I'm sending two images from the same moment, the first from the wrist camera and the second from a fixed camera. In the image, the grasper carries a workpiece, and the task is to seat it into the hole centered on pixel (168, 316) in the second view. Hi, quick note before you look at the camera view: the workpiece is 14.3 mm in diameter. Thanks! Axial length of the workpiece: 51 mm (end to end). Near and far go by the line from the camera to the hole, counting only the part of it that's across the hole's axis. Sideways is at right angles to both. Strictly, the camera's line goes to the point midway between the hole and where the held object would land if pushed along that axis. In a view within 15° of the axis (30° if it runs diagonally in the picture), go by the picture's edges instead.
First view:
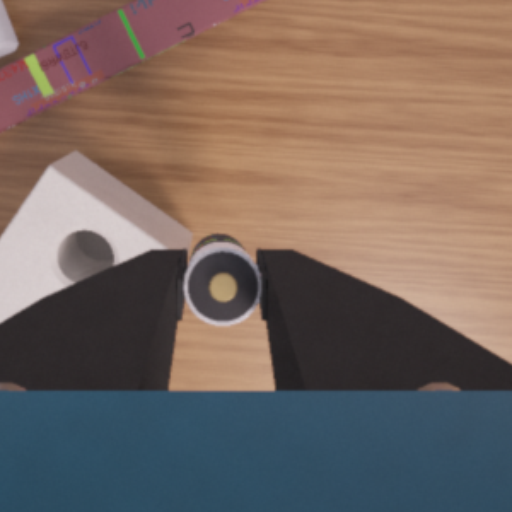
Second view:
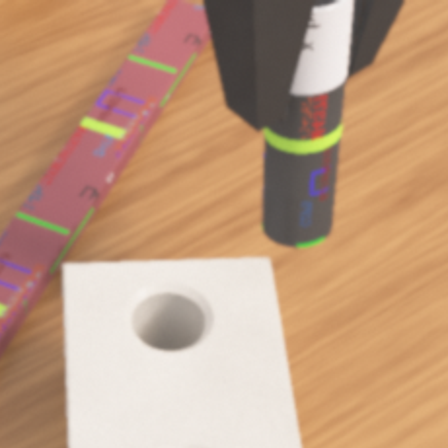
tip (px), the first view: (218, 261)
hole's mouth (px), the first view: (84, 259)
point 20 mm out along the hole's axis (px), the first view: (67, 282)
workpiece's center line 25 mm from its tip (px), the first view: (220, 272)
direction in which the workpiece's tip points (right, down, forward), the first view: [-0.02, -0.06, 1.00]
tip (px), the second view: (296, 226)
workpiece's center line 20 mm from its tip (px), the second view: (301, 142)
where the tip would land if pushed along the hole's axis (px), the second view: (294, 235)
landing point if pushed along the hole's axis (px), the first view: (218, 259)
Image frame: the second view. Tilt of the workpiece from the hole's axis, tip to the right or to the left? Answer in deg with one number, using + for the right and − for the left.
7
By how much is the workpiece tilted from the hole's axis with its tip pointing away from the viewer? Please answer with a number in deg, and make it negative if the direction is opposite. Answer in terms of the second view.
-8
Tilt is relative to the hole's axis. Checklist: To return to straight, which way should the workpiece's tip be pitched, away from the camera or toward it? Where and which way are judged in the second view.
The tip should be pitched 8° away from the camera.
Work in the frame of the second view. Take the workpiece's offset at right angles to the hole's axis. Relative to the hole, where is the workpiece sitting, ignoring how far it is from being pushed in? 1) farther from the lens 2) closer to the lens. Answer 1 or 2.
1
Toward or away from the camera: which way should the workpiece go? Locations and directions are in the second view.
Toward the camera
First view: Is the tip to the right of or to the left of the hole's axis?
right
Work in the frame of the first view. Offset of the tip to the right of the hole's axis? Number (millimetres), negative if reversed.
32
